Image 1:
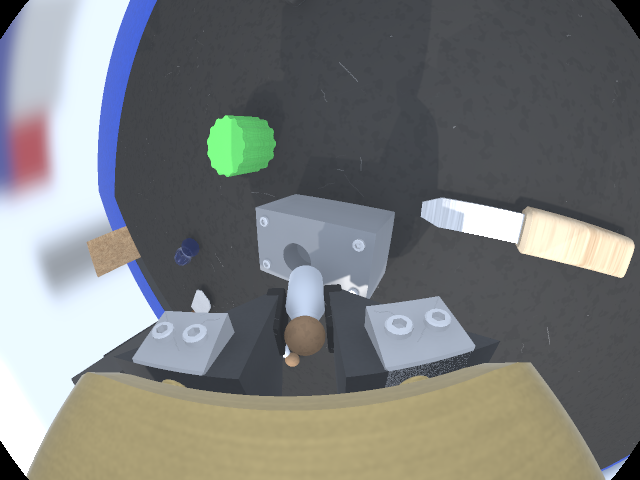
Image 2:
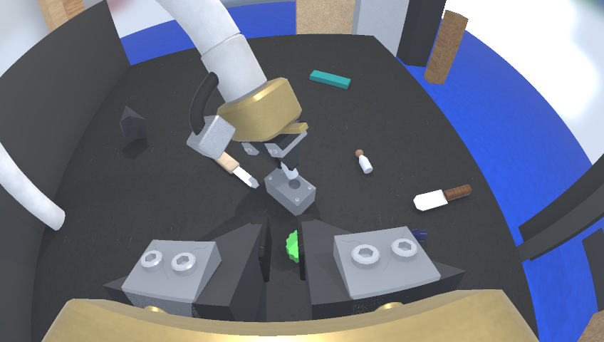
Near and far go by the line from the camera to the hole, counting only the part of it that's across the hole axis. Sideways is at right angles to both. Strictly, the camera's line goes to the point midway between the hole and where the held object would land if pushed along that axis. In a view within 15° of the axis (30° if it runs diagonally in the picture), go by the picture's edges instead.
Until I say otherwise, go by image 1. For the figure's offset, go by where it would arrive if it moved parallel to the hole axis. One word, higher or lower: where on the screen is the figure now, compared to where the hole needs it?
lower
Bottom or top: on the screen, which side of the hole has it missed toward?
bottom
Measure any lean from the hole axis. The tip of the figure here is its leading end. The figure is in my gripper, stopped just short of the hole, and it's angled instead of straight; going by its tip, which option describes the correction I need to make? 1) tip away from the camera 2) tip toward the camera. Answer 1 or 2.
2
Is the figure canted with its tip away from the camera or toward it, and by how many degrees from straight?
Tip away from the camera, 24°
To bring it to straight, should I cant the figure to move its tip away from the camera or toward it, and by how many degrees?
Tip toward the camera, 24°
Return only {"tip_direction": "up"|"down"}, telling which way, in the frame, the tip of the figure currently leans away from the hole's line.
{"tip_direction": "up"}
